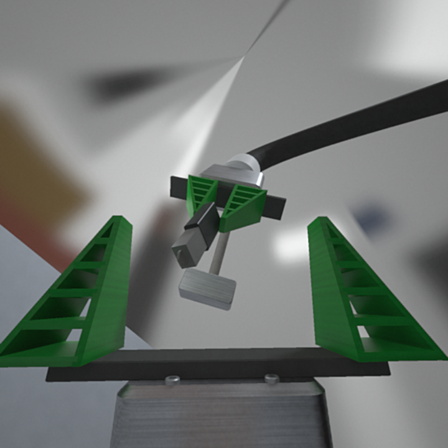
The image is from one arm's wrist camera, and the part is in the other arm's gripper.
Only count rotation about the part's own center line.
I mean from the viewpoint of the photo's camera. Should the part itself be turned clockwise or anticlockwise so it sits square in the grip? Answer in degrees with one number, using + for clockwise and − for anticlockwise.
28.0
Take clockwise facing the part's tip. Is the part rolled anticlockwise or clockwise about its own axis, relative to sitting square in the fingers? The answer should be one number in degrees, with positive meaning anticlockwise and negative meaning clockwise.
28.0
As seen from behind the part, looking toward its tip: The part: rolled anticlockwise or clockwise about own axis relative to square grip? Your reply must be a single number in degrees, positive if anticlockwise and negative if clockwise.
-28.0
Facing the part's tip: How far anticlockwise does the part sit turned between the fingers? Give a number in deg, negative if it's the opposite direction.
28.0
